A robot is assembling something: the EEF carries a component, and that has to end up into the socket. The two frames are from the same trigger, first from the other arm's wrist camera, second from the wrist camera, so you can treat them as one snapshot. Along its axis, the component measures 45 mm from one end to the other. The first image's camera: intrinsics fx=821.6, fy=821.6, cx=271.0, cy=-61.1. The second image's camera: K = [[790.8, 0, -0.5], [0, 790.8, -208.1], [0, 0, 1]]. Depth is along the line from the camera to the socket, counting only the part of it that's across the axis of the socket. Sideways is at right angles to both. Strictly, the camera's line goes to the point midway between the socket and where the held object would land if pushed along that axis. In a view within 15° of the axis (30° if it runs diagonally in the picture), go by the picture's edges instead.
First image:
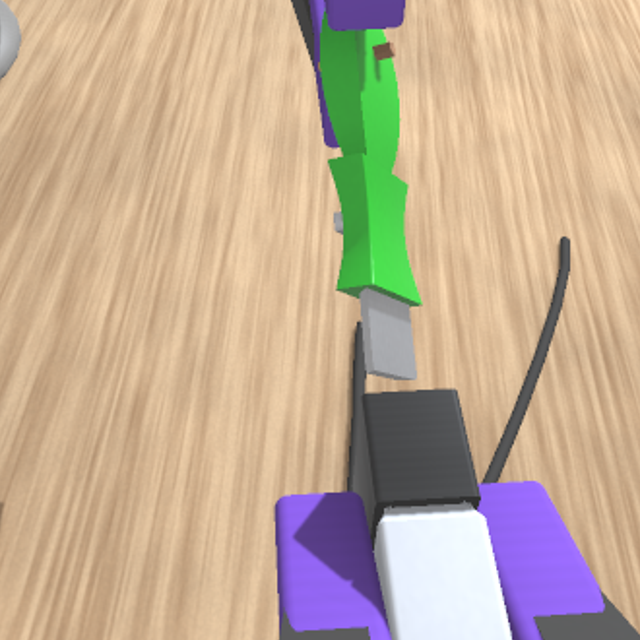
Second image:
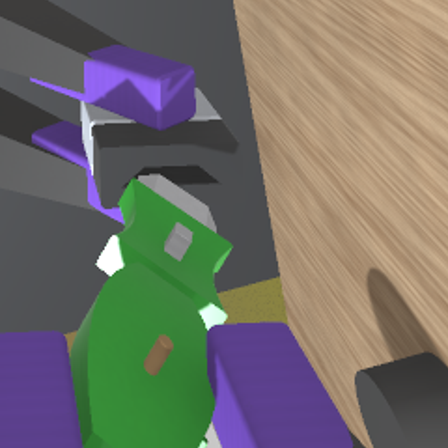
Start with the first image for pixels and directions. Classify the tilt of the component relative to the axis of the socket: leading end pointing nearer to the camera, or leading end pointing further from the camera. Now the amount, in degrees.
Further, 19°

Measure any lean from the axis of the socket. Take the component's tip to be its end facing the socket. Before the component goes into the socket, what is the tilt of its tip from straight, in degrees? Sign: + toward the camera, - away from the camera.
-19°

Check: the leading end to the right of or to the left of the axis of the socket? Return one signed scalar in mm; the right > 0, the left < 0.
0

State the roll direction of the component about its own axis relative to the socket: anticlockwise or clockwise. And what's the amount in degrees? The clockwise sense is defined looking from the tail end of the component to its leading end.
Clockwise, 29°

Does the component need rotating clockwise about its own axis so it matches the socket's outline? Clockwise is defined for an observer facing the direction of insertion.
No

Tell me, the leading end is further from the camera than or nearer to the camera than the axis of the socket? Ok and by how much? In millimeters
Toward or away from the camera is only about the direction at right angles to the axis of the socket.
0 mm

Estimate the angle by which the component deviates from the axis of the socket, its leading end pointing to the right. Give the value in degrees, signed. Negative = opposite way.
-4

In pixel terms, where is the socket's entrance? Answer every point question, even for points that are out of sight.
(401, 441)

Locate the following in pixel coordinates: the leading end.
(388, 376)

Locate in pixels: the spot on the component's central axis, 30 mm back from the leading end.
(362, 101)

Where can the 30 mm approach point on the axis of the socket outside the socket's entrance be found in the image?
(360, 184)

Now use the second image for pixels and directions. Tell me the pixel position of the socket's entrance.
(171, 175)

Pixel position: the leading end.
(180, 195)

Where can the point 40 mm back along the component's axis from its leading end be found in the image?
(131, 420)

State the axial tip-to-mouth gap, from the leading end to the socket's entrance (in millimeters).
6 mm

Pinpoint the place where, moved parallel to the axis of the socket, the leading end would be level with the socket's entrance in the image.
(170, 174)

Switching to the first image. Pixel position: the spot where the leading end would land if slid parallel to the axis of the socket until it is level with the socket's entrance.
(398, 441)
